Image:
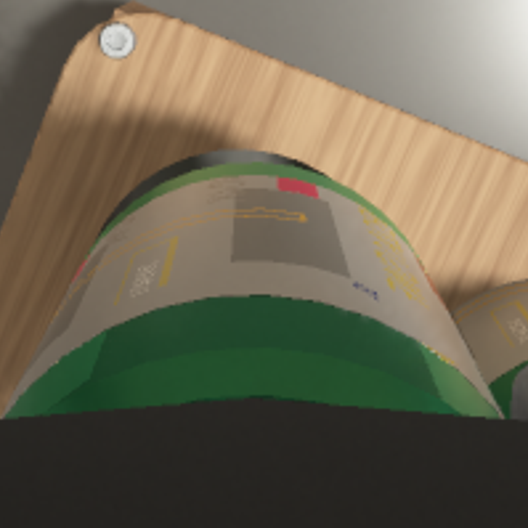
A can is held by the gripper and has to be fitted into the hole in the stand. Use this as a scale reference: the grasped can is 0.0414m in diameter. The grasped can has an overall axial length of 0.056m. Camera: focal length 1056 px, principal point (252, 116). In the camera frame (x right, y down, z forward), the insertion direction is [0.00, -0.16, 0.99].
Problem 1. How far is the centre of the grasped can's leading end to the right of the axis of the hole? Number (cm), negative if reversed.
0.2
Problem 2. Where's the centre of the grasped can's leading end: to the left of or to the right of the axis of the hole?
Right
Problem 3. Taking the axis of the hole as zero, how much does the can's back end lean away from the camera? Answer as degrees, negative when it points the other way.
0
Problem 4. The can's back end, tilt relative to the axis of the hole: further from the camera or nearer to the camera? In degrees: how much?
0 degrees
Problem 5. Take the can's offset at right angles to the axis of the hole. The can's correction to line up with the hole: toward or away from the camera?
Away
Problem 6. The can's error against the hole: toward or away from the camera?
Toward
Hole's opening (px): (239, 302)
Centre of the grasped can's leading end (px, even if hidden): (252, 340)
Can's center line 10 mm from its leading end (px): (252, 377)
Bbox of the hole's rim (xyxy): [83, 149, 395, 449]
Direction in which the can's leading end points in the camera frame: [0.00, -0.16, 0.99]
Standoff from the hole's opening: 2.8 cm
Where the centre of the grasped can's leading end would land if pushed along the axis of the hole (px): (252, 264)
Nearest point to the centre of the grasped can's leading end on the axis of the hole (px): (236, 387)
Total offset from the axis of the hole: 0.6 cm
